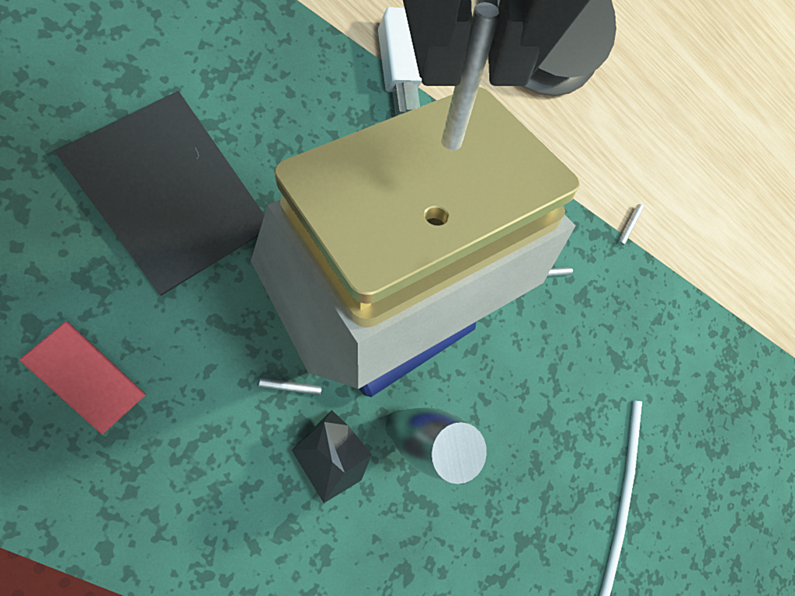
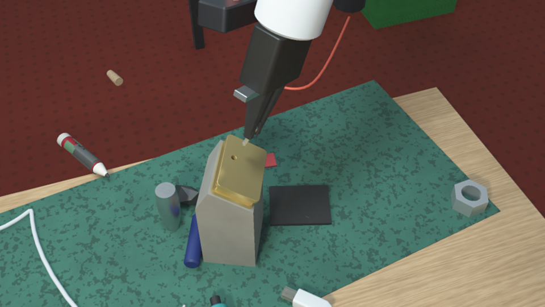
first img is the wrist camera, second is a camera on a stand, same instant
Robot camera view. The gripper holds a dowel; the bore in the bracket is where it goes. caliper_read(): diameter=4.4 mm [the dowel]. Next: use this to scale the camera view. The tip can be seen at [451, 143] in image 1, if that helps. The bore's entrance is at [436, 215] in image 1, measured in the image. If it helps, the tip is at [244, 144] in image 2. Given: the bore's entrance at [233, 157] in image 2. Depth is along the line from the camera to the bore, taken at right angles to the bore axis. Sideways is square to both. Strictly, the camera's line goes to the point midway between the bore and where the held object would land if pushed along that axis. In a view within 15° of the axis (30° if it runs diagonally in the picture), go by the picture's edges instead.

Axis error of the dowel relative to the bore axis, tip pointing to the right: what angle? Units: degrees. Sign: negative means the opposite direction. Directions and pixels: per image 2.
2
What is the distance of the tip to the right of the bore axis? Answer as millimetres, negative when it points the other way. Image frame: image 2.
0
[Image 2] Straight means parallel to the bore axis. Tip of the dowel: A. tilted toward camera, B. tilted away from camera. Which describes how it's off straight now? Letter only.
B
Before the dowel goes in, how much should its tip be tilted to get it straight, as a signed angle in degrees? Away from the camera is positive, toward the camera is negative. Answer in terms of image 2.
-3°
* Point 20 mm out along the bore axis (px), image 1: [448, 156]
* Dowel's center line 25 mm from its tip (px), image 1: [481, 32]
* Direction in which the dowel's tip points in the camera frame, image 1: [-0.12, 0.49, 0.86]
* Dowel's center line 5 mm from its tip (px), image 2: [246, 141]
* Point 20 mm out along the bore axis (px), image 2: [242, 146]
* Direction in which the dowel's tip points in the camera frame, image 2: [-0.44, 0.54, 0.72]
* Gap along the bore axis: 24 mm
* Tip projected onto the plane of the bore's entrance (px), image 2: [233, 157]
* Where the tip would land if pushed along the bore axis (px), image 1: [436, 216]
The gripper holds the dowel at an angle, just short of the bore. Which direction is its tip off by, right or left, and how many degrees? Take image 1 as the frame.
Left, 3 degrees
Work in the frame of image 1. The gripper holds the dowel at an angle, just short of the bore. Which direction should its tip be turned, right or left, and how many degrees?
Right, 3 degrees
